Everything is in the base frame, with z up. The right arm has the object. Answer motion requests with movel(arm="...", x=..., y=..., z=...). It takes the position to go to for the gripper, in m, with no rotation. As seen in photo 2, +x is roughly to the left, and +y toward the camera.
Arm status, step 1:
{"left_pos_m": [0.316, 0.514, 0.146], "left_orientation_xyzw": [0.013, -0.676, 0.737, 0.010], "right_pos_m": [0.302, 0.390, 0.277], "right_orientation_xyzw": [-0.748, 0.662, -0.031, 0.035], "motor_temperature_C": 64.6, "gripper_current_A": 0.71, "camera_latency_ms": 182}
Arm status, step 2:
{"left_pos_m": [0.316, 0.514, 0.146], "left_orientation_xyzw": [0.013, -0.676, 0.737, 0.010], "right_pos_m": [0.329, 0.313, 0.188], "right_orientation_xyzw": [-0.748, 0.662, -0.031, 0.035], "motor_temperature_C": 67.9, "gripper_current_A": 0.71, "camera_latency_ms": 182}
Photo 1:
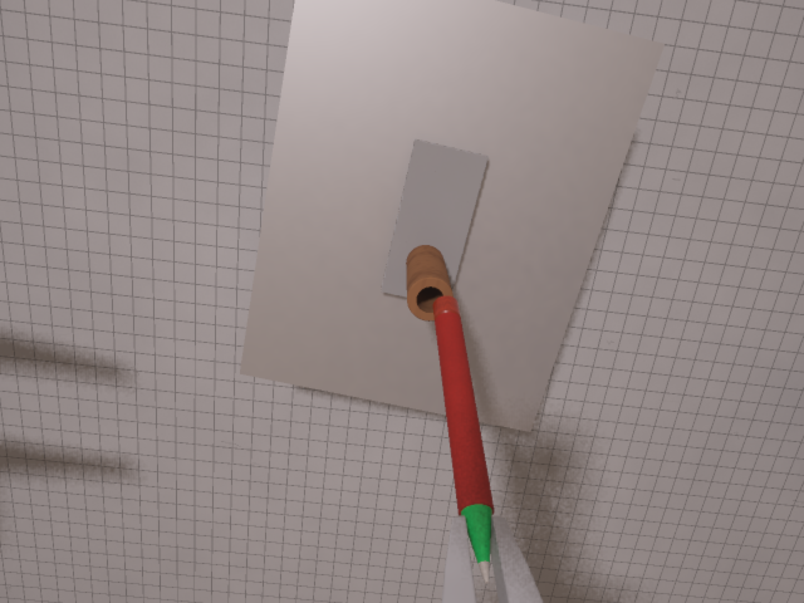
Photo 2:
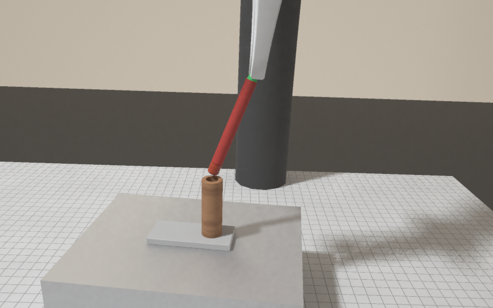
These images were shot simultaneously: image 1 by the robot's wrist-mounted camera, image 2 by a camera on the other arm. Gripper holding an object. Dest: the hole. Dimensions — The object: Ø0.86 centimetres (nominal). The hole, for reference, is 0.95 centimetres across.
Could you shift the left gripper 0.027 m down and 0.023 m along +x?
movel(arm="left", x=0.339, y=0.514, z=0.119)
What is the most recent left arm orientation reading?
[0.013, -0.676, 0.737, 0.010]
